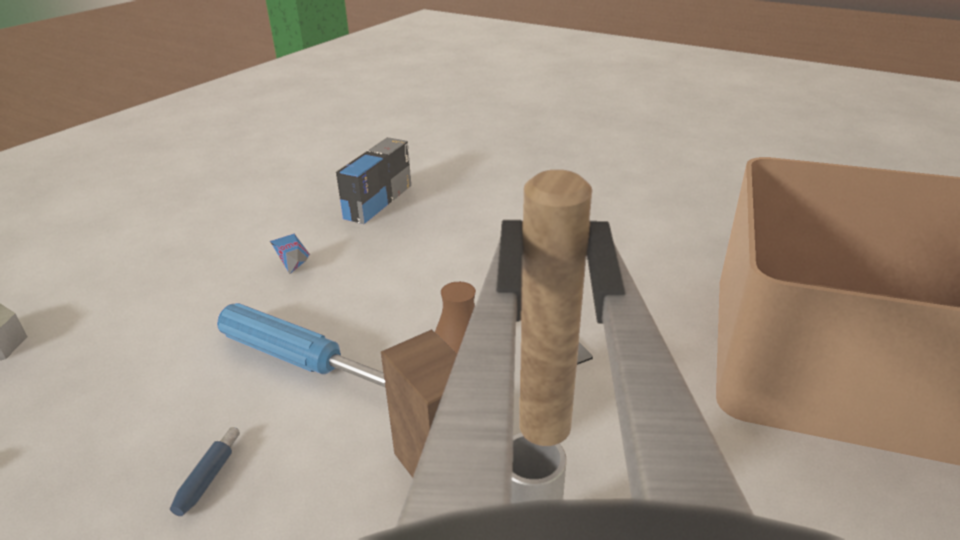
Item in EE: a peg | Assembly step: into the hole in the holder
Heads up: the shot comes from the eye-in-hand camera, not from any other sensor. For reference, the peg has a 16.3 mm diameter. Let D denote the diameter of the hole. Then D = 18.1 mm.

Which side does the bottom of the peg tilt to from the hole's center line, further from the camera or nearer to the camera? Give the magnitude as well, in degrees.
further, 3°
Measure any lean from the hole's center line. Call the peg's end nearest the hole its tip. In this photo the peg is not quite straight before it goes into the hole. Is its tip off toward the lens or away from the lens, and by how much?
Away from the lens, 3°
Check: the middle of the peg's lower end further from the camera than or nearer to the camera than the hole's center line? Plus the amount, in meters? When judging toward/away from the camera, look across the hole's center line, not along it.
further, 0.0021 m
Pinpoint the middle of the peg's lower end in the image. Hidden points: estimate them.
[545, 429]
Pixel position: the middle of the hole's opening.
[532, 456]
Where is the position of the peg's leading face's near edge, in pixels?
[544, 445]
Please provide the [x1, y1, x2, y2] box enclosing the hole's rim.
[504, 435, 560, 479]
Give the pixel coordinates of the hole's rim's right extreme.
[560, 458]
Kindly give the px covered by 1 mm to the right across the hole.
3.1
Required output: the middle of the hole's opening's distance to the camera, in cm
22.1 cm
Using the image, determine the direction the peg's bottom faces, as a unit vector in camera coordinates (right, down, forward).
[0.02, 0.80, 0.59]
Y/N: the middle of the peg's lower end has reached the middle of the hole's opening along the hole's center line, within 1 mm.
no
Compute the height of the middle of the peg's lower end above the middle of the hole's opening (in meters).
0.0107 m
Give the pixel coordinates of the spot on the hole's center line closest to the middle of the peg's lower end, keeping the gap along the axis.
[533, 433]
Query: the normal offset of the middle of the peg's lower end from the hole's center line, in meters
0.0042 m
